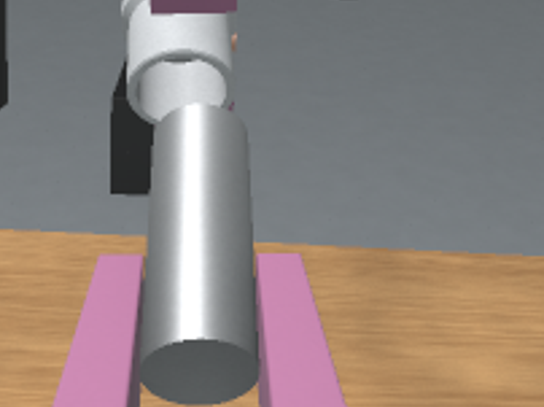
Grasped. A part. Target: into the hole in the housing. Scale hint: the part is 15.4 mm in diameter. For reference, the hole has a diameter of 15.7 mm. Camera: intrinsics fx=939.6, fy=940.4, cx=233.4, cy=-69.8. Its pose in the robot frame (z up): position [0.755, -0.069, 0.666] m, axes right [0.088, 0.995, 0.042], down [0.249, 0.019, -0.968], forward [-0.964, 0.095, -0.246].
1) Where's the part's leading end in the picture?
(200, 137)
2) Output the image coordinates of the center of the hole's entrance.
(181, 92)
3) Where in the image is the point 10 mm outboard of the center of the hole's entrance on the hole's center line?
(182, 134)
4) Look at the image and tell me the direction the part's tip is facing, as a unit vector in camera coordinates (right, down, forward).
[-0.03, -0.57, 0.82]
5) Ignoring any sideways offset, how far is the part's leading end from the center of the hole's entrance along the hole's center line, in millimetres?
13 mm
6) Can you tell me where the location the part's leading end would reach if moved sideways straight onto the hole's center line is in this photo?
(183, 146)
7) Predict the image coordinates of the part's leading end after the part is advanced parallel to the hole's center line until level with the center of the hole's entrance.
(197, 83)
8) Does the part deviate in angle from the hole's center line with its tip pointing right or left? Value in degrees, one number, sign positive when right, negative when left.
2.5
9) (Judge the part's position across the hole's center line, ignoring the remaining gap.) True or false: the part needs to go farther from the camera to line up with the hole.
True
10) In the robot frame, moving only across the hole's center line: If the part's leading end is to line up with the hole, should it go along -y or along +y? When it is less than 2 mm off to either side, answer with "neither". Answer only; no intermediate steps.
-y
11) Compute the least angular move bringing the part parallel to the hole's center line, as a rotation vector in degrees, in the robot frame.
[1, -1, 2]
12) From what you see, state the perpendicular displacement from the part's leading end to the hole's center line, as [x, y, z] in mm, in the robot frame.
[-0.7, -2.8, -1.8]
